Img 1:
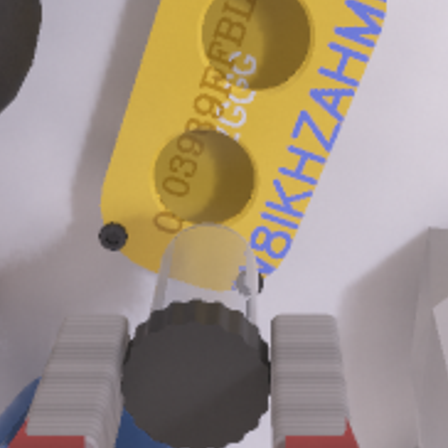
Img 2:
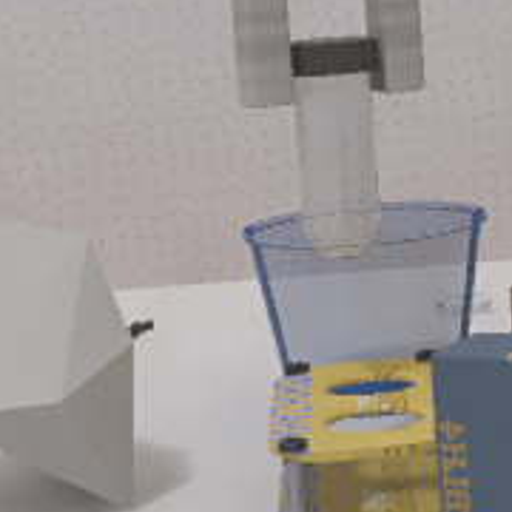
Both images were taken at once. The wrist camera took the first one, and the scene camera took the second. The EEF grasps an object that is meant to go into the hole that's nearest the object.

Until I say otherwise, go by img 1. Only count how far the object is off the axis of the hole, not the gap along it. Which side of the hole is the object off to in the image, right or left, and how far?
Right, 3.5 mm
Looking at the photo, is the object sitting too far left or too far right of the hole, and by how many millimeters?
Too far right, 3.5 mm
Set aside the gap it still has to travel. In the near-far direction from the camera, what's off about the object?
It's too far from the camera.
